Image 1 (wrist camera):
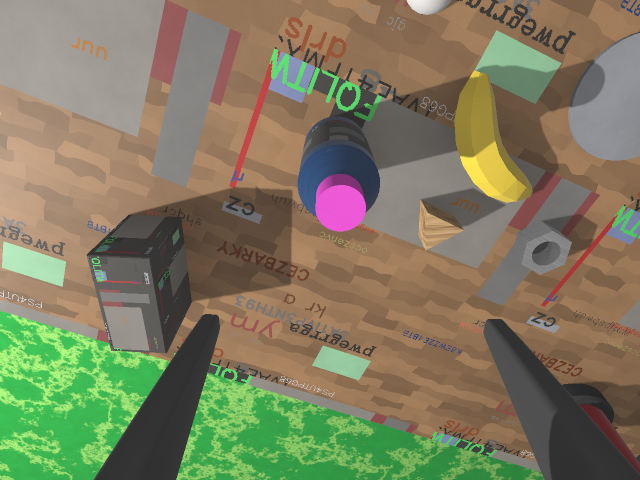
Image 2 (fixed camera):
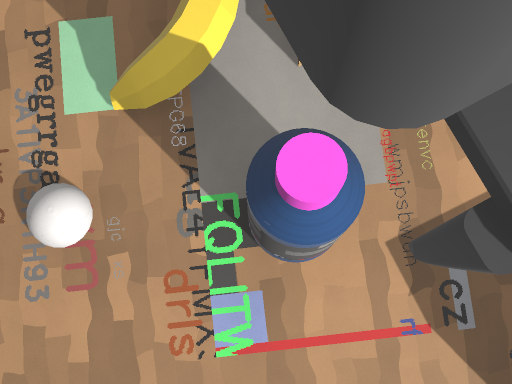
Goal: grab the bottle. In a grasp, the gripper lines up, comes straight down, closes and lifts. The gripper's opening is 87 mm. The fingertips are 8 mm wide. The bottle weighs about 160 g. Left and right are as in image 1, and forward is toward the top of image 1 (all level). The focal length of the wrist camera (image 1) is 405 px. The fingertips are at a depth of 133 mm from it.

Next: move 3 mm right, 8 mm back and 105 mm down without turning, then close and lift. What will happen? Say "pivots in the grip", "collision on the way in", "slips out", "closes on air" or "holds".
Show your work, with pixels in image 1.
Open fingertips: (268, 214) and (422, 216)
Their height above the table: 121 mm
Way in: clear.
The fingers overlap it by 3 mm from their tips.
Width at the pads: 26 mm
Once gripped, the pads press on it about 10° from head-on.
Weight: about 160 g
Center of mass: (337, 168), 5 mm horizontally from the middle of where it's gripped
The pads can hold that.
Answer: holds
